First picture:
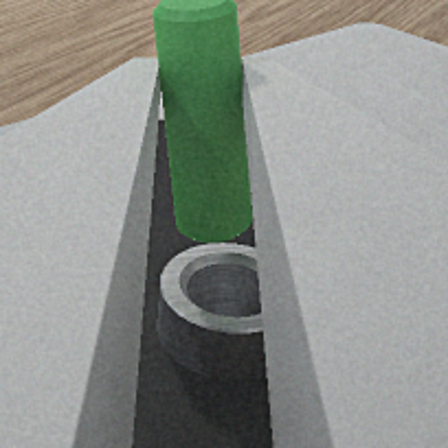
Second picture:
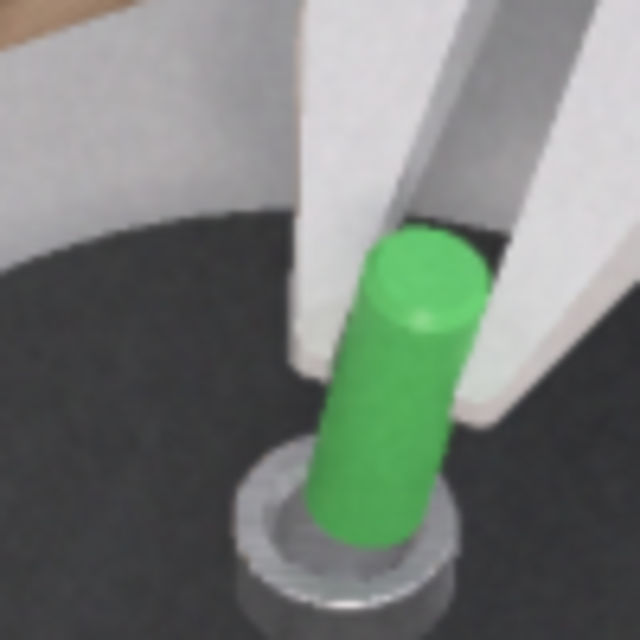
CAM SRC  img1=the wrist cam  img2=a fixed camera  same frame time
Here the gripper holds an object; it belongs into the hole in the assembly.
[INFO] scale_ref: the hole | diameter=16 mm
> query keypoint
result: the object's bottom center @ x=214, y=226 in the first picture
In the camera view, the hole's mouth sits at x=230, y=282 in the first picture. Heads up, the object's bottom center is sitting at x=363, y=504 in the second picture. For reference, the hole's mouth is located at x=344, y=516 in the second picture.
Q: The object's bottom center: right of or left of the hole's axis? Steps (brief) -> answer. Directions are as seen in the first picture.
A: Bottom at x=214, y=226, hole at x=230, y=282
Gap along the axis ≈ 9.0 mm
Pushed straight in, it lands at x=211, y=266
Its miss has a component of 21.3 px left
Scale that way ≈ 5.38 px/mm
Offset = 21.3 / 5.38 = 4.0 mm
Answer: left

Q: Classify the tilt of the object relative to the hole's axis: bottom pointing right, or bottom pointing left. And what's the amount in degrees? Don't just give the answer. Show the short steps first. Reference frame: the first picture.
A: Bottom at x=214, y=226
30 mm back along its center line: x=200, y=76
If it were straight, that would be at x=228, y=77
The difference has a component of 27.6 px left
At about 5.86 px/mm, that's 27.6 / 5.86 = 4.7 mm
Its upper end leans asin(4.7 / 30) = 9° that way, so its bottom points right
Answer: 9° right

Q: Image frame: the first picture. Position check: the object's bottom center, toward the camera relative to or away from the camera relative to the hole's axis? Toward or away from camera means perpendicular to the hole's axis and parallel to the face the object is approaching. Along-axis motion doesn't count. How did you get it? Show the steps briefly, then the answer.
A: The first picture: bottom at x=214, y=226, hole at x=230, y=282
The second picture: bottom at x=363, y=504, hole at x=344, y=516
Let g be the gap along the axis, d the offset away from the first picture's camera, and s the offset to the right in the first picture
s ≈ -4.0 mm
In the first picture it looks 9.7 mm out along the axis: 0.8 g + 0.6 d + 0.01 s = 9.7
In the second picture it looks 1.4 mm out along the axis: 0.63 g - 0.73 d + 0.28 s = 1.4
Solving: g = 9.0 mm, d = 4.3 mm
Answer: away
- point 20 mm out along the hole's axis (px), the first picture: x=240, y=188
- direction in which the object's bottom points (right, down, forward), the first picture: [0.08, 0.93, 0.36]
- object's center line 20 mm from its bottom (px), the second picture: x=392, y=400
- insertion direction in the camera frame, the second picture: [-0.04, 0.59, 0.80]
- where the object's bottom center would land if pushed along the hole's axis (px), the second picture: x=362, y=553

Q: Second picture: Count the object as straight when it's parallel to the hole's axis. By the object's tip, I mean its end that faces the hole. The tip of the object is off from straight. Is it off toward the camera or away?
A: away
